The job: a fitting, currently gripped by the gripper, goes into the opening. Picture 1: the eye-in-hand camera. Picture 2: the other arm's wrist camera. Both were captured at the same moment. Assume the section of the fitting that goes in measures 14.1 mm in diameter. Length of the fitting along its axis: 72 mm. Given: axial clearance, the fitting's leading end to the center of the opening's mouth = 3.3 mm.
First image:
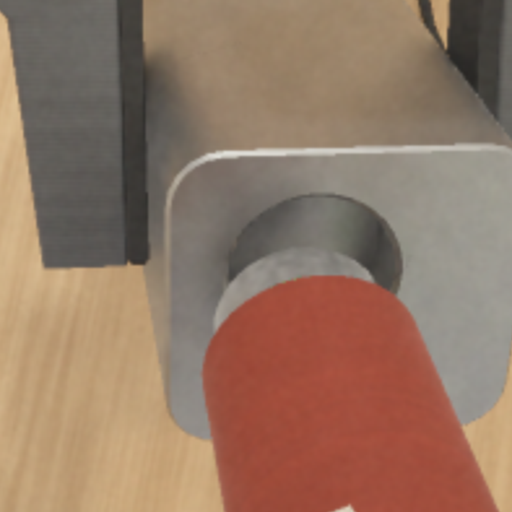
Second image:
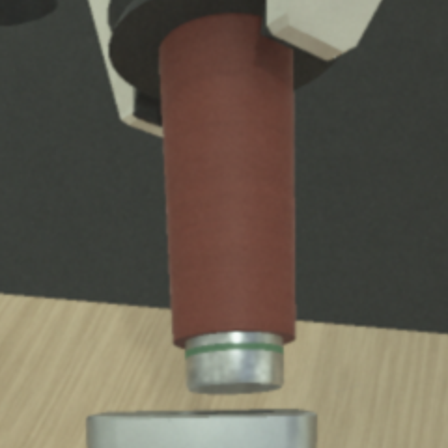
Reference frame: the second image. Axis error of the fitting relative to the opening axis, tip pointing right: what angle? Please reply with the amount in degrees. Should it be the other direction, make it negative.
1
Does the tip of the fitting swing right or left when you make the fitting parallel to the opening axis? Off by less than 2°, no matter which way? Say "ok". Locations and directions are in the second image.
ok
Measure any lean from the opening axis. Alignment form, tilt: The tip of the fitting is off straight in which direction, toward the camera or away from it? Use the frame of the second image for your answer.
The tip is off straight by 7° toward the camera.
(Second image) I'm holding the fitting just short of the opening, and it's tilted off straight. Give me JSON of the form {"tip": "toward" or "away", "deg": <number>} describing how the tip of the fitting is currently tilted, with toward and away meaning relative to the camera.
{"tip": "toward", "deg": 7}
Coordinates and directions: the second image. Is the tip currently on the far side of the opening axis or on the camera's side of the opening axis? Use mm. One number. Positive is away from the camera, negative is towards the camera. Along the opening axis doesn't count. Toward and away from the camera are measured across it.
1.7
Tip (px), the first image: x=296, y=314
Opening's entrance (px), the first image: x=313, y=277
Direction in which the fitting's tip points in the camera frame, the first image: [-0.16, -0.64, 0.75]
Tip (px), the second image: x=235, y=389
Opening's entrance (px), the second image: x=222, y=412
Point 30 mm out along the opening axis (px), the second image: x=220, y=195
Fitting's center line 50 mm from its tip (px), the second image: x=225, y=45
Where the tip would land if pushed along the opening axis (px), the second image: x=235, y=411
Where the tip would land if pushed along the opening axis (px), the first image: x=290, y=295
